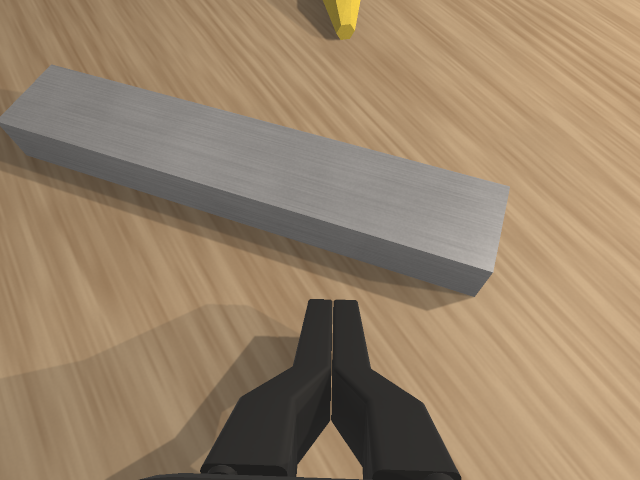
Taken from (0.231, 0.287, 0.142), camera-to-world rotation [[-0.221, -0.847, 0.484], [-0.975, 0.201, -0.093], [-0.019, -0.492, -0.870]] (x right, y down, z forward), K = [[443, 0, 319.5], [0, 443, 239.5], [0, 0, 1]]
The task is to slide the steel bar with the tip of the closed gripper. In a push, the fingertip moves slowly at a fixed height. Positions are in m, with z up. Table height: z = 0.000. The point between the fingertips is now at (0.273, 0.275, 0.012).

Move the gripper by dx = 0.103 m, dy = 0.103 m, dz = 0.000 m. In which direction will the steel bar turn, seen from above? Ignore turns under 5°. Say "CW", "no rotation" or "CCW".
no rotation

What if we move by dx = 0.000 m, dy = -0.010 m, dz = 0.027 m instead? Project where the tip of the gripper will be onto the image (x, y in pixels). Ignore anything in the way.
(370, 281)

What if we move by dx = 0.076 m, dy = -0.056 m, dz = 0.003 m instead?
(425, 108)

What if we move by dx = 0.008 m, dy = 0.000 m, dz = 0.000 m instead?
(326, 302)
